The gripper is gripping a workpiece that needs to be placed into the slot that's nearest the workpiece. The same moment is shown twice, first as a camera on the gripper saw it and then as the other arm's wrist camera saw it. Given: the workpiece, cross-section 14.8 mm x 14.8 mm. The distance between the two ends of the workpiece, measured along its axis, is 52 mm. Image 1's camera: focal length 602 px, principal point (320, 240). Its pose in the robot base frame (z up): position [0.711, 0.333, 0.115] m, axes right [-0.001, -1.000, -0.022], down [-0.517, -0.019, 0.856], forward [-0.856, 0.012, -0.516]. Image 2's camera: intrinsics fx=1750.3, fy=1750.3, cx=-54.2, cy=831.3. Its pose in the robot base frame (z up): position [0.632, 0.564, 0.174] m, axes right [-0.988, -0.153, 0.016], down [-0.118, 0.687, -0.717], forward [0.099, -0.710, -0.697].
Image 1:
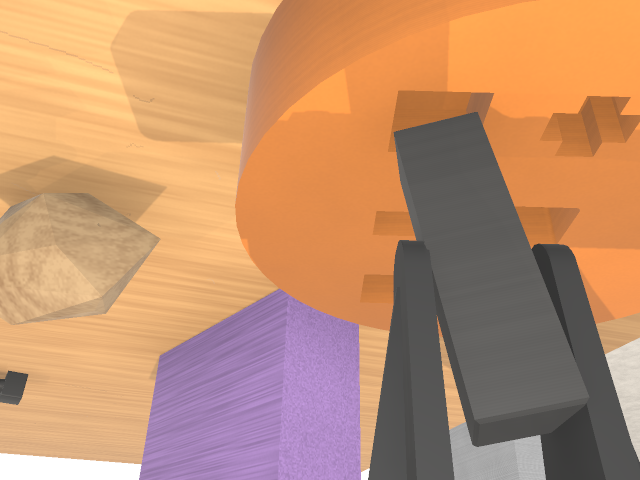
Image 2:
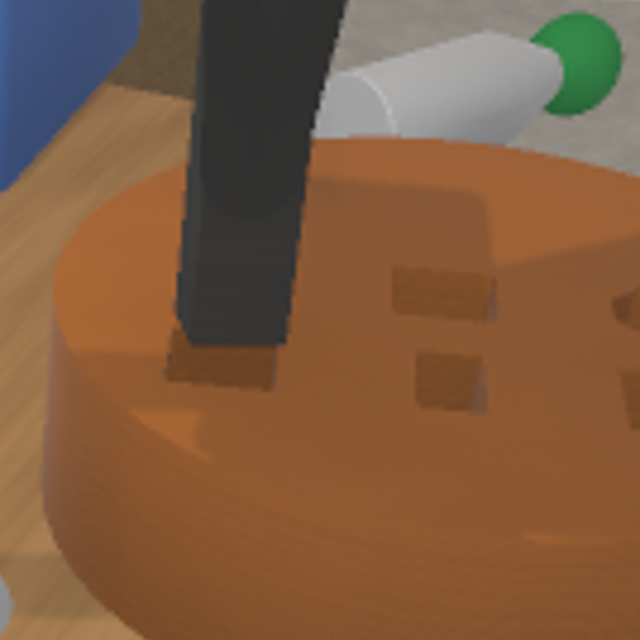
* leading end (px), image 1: (435, 146)
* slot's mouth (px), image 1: (437, 124)
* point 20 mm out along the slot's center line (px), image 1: (446, 212)
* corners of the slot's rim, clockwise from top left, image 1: (398, 90), (494, 92), (472, 154), (387, 151)
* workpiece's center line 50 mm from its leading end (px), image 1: (523, 414)
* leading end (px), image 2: (228, 330)
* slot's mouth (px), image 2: (222, 358)
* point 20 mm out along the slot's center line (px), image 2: (239, 236)
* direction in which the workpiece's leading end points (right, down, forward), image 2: [-0.01, 0.82, 0.57]
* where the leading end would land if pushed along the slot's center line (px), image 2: (224, 361)
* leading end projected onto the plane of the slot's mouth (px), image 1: (433, 125)
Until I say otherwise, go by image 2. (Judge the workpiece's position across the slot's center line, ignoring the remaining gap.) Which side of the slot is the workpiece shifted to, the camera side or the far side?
The camera side, 1 mm.
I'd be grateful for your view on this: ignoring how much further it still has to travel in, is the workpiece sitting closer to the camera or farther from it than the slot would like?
closer
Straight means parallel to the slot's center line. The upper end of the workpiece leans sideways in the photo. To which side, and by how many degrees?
Left, 1.8°
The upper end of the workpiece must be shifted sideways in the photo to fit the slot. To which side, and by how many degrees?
Right, 1.8°
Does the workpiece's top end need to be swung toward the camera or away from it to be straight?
The top end needs to be swung toward the camera.
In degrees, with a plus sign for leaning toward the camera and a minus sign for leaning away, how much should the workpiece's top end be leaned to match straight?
+9.5°
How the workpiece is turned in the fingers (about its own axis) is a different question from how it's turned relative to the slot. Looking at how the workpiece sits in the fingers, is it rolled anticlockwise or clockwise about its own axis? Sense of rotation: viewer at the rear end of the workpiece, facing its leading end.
anticlockwise
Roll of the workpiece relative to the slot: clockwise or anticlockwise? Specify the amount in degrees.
anticlockwise, 11.9°
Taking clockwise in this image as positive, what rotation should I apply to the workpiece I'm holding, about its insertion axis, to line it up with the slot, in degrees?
+11.9°
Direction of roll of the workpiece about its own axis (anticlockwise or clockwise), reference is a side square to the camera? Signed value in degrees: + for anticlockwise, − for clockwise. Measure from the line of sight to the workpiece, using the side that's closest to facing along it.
12.0
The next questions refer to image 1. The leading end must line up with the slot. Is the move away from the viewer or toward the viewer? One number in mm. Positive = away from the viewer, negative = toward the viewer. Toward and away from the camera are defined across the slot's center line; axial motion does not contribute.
0
